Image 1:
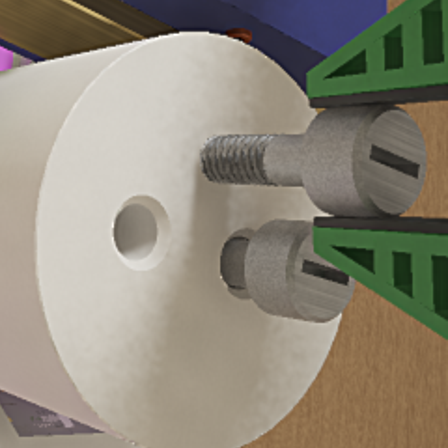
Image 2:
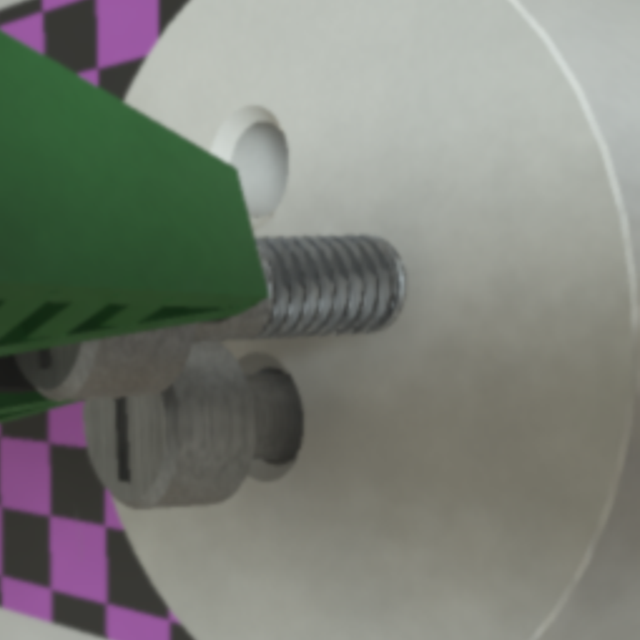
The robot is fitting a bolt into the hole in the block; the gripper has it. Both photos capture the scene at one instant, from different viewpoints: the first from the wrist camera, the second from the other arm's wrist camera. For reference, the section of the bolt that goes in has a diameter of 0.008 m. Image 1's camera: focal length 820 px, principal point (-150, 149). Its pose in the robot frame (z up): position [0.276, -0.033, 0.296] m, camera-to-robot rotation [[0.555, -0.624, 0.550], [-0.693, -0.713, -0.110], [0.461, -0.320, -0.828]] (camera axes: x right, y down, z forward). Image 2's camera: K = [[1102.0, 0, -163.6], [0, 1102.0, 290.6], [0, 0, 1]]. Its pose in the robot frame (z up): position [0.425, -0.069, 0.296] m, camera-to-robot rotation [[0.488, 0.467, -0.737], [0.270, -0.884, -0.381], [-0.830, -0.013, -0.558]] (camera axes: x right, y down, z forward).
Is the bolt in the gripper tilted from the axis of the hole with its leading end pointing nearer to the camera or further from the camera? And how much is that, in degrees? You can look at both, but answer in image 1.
1.3° nearer

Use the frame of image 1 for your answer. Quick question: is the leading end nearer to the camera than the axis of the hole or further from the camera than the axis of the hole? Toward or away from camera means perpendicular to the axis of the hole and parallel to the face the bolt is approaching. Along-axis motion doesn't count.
Further

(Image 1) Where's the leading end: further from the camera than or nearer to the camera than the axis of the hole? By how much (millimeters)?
15 mm further

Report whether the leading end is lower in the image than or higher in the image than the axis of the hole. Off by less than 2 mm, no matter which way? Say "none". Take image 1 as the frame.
Higher

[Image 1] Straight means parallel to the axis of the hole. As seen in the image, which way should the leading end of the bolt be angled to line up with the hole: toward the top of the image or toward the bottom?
bottom

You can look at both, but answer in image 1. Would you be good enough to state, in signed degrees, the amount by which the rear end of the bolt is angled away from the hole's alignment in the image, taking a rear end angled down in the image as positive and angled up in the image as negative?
+2.0°
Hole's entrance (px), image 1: (142, 232)
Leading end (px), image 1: (215, 159)
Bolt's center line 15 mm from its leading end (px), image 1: (300, 160)
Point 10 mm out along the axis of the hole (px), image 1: (192, 236)
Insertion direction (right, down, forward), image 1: [-0.40, 0.03, 0.92]
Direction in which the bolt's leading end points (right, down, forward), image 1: [-0.42, 0.00, 0.91]
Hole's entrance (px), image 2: (246, 169)
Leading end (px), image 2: (372, 283)
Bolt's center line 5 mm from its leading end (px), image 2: (318, 285)
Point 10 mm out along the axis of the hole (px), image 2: (151, 165)
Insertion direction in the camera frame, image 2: [0.96, 0.00, 0.28]
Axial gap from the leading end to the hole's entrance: 0 mm
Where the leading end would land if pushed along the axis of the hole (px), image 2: (375, 283)
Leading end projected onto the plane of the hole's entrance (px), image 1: (214, 159)

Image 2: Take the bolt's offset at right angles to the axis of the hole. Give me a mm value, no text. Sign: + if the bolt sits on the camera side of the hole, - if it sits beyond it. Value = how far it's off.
17

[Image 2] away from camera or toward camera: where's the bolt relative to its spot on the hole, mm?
toward camera, 17 mm
